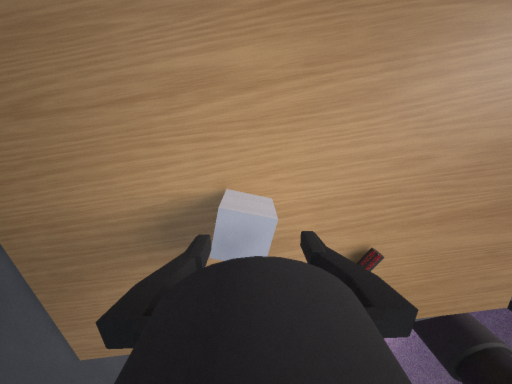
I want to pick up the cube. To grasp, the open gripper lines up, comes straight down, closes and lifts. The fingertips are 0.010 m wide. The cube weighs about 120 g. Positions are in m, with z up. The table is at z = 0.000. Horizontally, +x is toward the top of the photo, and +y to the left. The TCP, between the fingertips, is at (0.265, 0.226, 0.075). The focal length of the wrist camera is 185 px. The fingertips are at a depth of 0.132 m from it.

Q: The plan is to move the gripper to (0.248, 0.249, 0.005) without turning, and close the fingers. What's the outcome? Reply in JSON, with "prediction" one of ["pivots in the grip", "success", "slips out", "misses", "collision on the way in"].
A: {"prediction": "collision on the way in"}

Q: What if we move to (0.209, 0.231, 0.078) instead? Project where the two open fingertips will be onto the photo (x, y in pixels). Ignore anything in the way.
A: (210, 305) and (290, 301)

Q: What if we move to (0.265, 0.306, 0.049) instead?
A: (122, 225) and (198, 222)

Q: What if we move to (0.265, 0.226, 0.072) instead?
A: (211, 239) and (299, 236)

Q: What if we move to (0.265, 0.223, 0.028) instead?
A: (225, 213) and (291, 211)
